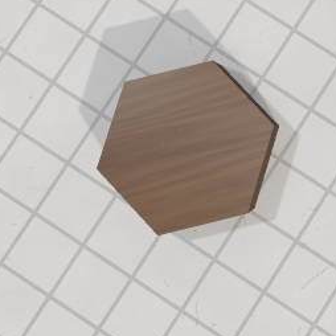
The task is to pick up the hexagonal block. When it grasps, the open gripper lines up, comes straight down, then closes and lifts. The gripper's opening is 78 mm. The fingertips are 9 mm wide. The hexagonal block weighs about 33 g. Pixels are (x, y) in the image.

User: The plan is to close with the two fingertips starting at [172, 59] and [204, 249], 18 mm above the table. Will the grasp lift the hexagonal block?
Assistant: No
